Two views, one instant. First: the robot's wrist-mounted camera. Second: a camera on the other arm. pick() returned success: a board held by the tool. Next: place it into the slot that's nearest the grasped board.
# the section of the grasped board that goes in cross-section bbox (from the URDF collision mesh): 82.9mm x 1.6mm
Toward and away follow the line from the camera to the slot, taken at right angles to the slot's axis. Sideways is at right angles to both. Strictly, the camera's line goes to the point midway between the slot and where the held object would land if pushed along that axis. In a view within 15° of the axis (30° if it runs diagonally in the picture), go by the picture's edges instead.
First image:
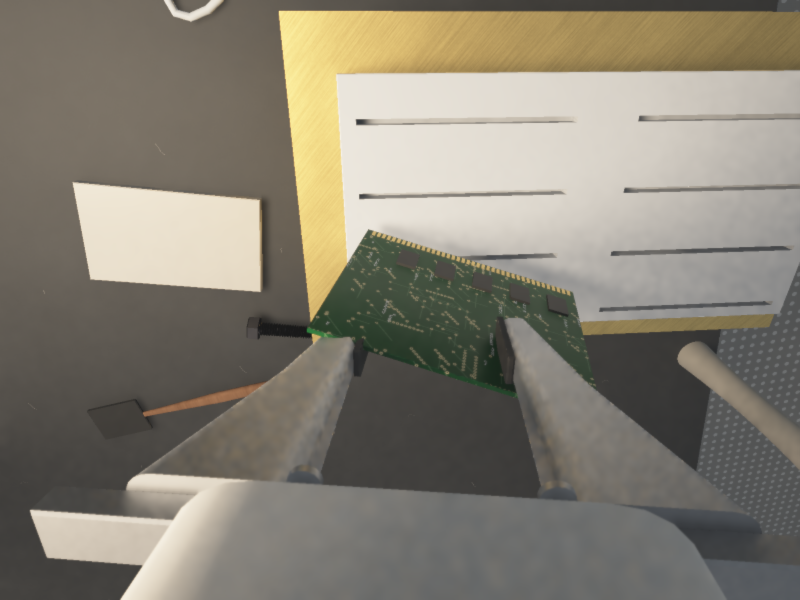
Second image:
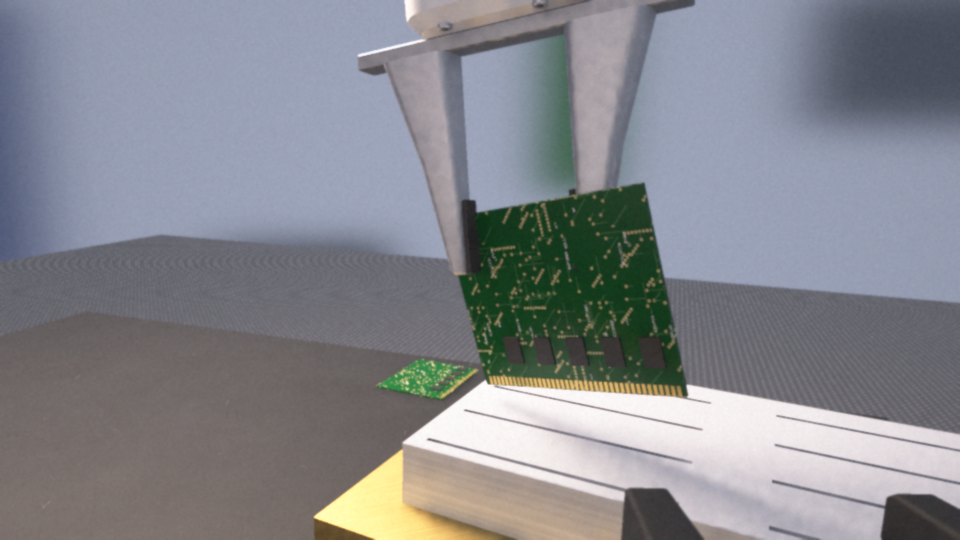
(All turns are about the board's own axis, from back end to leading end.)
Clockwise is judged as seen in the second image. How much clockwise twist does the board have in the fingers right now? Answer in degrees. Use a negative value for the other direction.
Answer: +14

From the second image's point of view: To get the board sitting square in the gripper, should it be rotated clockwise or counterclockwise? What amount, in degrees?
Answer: counterclockwise, 14 degrees
